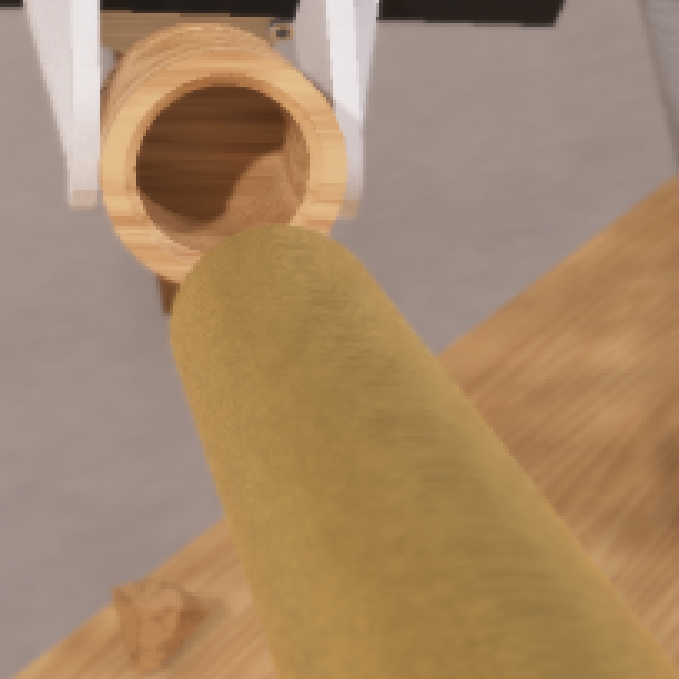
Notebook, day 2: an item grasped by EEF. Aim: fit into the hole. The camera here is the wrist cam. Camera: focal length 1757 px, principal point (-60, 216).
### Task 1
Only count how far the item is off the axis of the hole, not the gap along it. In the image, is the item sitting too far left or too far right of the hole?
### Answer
Left

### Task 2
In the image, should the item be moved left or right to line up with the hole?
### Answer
Right

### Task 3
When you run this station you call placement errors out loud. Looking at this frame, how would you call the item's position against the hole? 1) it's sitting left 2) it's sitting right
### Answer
1

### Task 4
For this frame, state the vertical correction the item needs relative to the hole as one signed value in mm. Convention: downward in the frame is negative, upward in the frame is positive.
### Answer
+4.9 mm

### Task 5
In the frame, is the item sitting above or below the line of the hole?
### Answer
Below

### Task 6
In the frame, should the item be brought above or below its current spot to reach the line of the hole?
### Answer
Above
